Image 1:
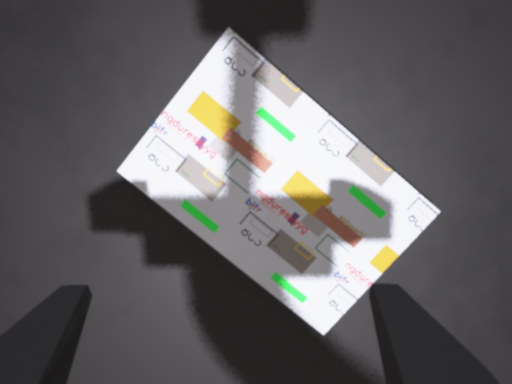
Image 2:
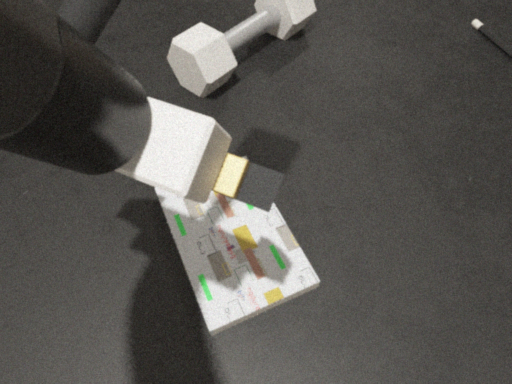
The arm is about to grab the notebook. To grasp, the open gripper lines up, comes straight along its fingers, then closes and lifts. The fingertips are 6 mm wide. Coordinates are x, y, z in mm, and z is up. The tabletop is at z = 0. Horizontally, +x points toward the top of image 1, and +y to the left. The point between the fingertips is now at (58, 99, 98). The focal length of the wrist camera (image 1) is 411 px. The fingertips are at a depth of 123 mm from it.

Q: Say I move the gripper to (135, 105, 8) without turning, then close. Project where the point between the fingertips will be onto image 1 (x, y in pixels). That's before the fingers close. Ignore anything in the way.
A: (228, 61)

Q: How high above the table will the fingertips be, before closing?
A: 8 mm

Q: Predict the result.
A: It slips out of the fingers as they lift.

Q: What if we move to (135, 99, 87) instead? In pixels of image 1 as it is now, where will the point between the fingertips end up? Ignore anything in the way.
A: (229, 25)

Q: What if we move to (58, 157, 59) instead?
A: (89, 247)

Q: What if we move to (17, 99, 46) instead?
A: (239, 328)

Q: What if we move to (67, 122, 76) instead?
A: (166, 238)

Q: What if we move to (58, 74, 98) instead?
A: (311, 289)

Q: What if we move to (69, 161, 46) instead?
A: (90, 212)

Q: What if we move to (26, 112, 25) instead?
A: (214, 287)
